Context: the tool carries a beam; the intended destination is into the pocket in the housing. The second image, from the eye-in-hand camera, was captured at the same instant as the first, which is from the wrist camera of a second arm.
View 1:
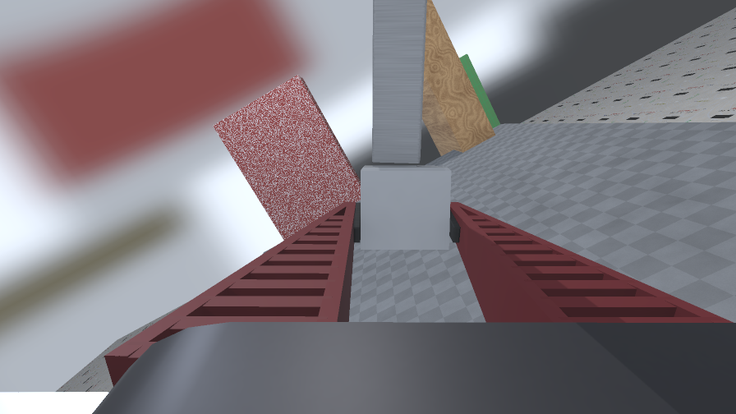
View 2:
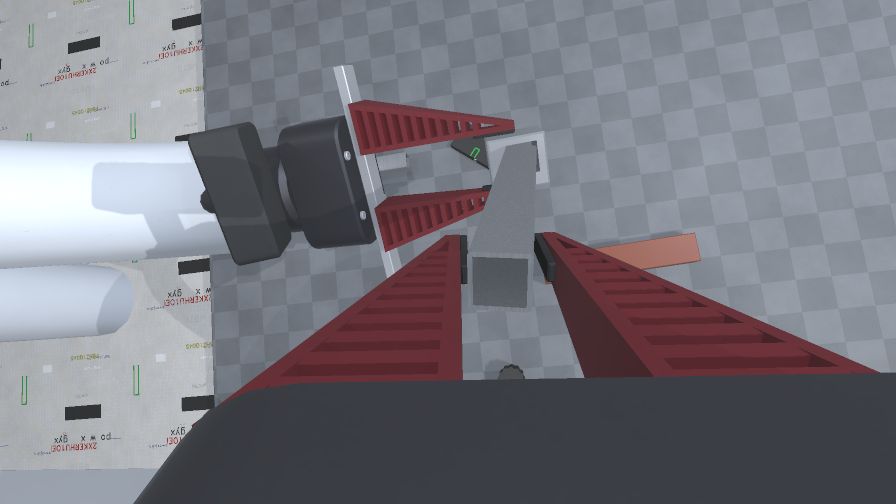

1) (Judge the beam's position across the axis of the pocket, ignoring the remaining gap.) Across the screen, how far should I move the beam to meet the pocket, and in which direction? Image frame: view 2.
1.3 mm to the right
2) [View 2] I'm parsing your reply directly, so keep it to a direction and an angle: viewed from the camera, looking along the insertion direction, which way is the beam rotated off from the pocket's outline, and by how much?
clockwise 8.5°
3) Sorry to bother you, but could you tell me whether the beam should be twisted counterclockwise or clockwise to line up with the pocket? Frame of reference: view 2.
Counterclockwise
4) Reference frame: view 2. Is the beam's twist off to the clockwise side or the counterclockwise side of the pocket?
clockwise
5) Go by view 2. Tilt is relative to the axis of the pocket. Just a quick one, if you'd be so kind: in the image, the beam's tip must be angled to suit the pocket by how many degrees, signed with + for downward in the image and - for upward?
+1.8°
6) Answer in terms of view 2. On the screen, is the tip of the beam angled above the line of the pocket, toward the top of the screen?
Yes
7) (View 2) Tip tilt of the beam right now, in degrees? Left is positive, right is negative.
-9.3°
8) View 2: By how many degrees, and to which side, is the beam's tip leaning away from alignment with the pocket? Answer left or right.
9.3 degrees, right
